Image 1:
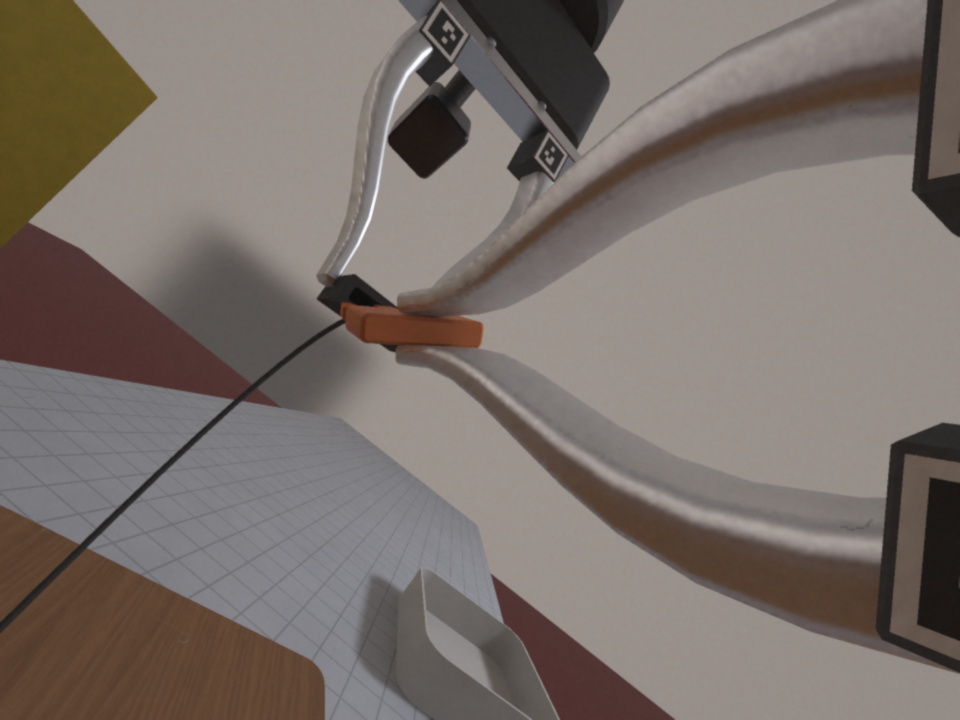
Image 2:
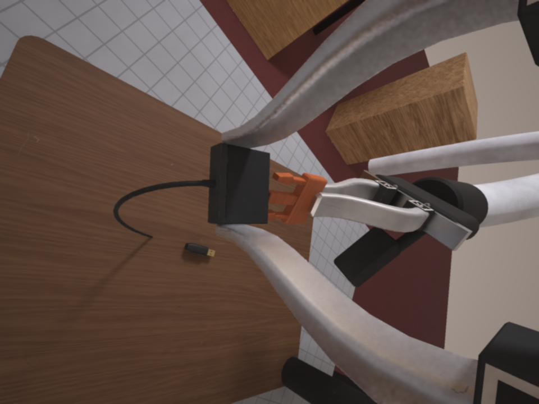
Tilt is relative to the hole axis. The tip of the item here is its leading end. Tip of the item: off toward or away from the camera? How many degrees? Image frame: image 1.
Away, 3°
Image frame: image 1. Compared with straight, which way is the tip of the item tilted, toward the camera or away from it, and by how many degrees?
Away from the camera, 3°
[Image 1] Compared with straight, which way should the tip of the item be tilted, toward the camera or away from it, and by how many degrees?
Toward the camera, 3°
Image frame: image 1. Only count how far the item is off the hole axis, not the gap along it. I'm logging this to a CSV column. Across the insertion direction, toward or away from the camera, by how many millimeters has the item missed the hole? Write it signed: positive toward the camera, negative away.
4
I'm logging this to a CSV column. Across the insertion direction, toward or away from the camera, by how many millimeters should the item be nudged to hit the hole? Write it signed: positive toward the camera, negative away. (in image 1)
-4
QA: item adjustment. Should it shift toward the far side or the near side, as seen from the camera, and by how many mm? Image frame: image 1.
Far side, 4 mm
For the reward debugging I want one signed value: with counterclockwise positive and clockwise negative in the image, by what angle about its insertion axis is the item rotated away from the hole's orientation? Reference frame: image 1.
32°
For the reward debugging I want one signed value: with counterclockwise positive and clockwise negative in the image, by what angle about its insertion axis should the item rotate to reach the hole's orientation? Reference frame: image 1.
-32°
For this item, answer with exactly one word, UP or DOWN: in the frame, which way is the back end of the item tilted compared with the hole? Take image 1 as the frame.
DOWN
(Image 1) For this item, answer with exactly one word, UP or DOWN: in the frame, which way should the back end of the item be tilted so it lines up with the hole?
UP
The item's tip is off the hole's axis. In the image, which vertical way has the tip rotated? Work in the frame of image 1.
Up
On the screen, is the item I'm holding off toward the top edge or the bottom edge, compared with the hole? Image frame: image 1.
top
